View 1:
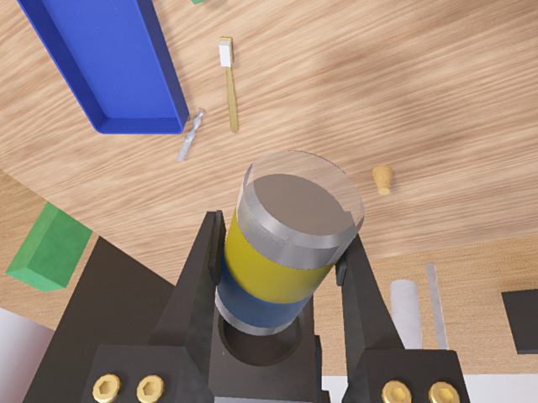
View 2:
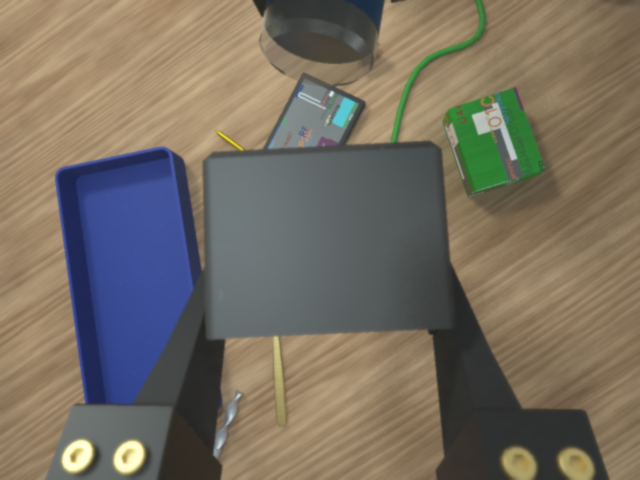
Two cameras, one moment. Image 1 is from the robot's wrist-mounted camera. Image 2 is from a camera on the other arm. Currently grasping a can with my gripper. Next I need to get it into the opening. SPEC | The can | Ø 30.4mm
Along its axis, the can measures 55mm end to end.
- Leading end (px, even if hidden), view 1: (256, 293)
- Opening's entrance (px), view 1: (261, 321)
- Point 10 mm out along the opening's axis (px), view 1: (261, 311)
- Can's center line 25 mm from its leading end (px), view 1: (275, 255)
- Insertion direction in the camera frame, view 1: [-0.02, 0.63, 0.78]
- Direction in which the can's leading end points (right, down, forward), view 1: [-0.24, 0.62, 0.74]
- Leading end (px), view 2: (315, 62)
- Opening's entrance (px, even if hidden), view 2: (328, 180)
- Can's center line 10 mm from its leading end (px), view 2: (321, 26)
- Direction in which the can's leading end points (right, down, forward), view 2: [-0.17, 0.98, -0.12]
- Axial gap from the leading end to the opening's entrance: 31.0 mm
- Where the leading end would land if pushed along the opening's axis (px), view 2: (320, 178)
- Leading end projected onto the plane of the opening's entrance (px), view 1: (256, 328)
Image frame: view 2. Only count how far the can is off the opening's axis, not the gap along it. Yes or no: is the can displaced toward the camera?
Yes
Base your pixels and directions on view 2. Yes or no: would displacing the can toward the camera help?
No
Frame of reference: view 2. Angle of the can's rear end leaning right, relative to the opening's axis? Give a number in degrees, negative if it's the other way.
12
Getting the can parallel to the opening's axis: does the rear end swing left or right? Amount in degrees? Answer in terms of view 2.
12° left
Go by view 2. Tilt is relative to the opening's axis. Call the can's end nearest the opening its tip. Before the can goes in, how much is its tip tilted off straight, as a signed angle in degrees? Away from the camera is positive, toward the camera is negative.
-2°
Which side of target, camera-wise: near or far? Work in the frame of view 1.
Near.
